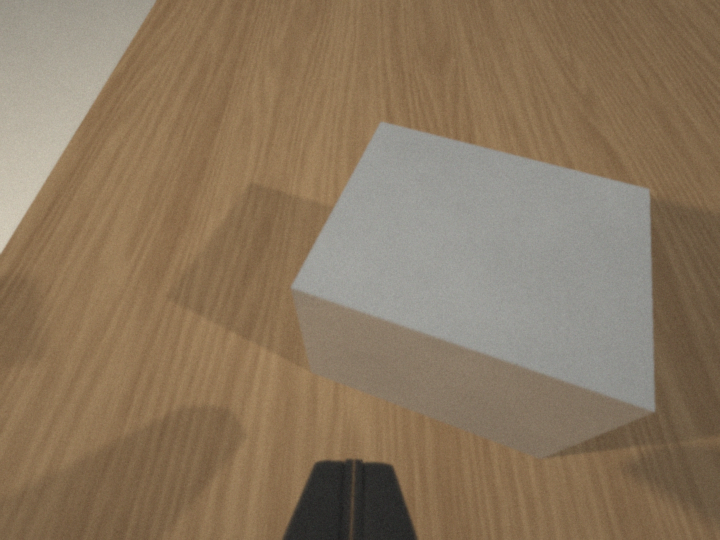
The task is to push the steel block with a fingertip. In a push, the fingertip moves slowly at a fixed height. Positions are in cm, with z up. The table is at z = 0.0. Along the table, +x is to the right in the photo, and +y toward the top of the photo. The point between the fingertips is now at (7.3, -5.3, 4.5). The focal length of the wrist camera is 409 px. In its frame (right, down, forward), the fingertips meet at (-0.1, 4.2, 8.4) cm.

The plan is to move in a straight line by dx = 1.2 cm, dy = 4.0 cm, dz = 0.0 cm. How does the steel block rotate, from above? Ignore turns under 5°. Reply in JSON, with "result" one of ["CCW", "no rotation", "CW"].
{"result": "CW"}

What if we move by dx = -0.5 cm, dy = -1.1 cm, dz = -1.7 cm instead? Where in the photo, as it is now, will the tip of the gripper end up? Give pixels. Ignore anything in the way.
(332, 539)

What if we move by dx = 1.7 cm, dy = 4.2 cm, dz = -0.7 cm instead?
(417, 311)
